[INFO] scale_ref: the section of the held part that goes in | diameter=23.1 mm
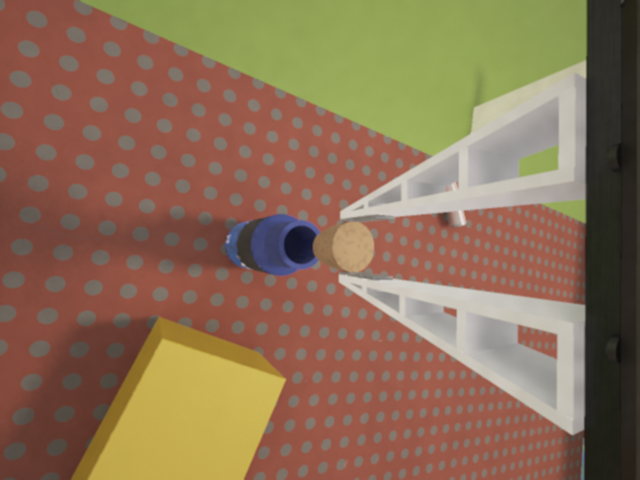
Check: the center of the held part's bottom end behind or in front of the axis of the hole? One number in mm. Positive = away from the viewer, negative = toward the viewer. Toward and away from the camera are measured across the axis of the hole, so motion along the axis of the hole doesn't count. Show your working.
Leading end at (327, 247), hole at (301, 244)
Gap along the axis ≈ 21.5 mm
Pushed straight in, it lands at (309, 246)
Its miss has a component of 8.0 px away from the viewer
Scale that way ≈ 1.5 px/mm
Offset = 8.0 / 1.5 = 5.3 mm
=> 5.3
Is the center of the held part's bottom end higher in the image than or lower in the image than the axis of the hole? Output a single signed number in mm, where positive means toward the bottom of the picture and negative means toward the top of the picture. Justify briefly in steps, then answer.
Leading end at (327, 247), hole at (301, 244)
Gap along the axis ≈ 21.5 mm
Pushed straight in, it lands at (309, 246)
Its miss has a component of 2.1 px toward the bottom of the picture
Scale that way ≈ 1.66 px/mm
Offset = 2.1 / 1.66 = 1.3 mm
=> 1.3
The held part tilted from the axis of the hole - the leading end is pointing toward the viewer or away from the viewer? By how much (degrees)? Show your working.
Leading end at (327, 247)
20 mm back along its center line: (348, 246)
If it were straight, that would be at (347, 247)
The difference has a component of 0.9 px away from the viewer
At about 1.71 px/mm, that's 0.9 / 1.71 = 0.5 mm
Its back end leans asin(0.5 / 20) = 1° that way, so its leading end points toward the viewer
=> toward, 1°
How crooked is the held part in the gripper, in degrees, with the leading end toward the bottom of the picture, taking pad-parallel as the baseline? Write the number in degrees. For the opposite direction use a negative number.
1
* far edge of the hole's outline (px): (319, 244)
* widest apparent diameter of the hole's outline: 39 px
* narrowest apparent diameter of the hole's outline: 35 px
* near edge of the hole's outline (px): (283, 244)
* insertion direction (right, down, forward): [-0.47, 0.02, 0.88]
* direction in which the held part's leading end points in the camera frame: [-0.50, 0.03, 0.87]
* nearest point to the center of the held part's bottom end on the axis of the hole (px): (318, 244)
